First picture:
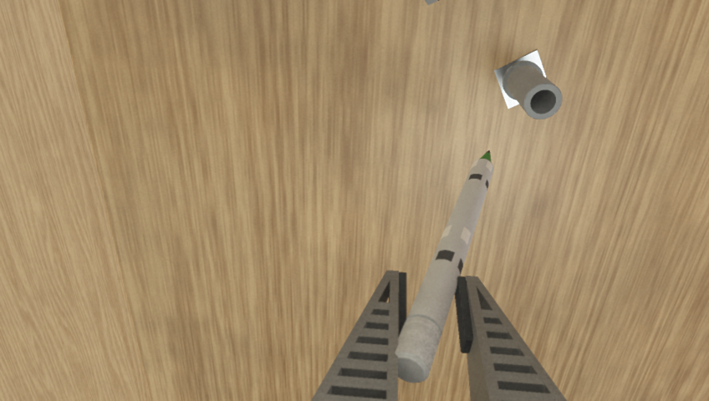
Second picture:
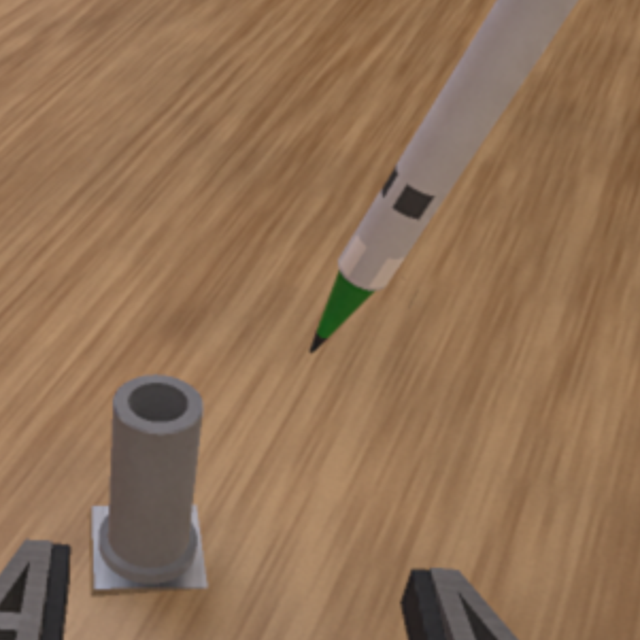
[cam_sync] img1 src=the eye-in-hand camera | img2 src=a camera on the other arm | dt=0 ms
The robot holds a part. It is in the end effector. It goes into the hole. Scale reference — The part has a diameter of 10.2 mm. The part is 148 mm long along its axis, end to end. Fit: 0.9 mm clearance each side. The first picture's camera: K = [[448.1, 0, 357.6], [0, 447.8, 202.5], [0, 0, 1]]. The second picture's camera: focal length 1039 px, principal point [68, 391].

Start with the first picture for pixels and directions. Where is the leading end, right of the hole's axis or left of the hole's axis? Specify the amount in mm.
23 mm left
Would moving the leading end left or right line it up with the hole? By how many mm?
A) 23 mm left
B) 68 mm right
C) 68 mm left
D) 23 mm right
D
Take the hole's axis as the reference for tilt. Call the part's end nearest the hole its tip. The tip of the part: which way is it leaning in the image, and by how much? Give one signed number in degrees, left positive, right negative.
-17°
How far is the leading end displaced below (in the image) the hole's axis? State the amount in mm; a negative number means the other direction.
25
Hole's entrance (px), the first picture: [543, 101]
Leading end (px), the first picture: [488, 151]
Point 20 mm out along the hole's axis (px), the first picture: [555, 114]
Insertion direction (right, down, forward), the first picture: [0.08, -0.48, 0.87]
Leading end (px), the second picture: [311, 351]
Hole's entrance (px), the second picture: [158, 402]
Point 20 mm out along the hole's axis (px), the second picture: [164, 321]
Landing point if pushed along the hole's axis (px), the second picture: [308, 365]
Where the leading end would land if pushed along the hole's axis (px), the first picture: [487, 148]
